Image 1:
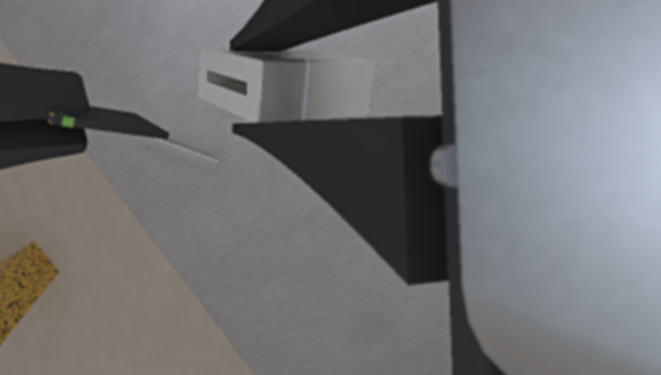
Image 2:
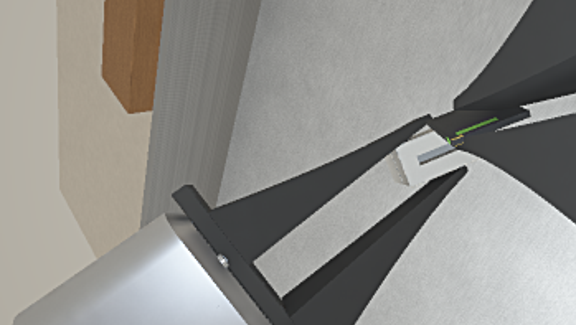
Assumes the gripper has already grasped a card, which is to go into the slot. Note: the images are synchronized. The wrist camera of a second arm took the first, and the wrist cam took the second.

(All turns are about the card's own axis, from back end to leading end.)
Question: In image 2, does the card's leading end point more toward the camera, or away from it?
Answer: Away
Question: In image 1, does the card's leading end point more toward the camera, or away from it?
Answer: Away
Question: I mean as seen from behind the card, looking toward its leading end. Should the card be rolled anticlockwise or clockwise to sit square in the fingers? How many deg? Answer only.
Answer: Clockwise, 20°
